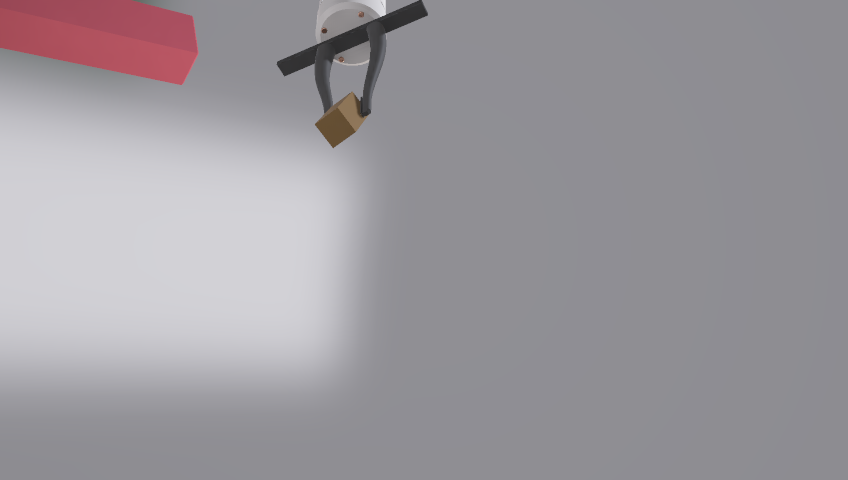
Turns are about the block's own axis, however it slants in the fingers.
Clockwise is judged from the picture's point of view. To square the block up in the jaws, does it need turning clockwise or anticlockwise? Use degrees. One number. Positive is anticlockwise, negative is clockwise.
-13
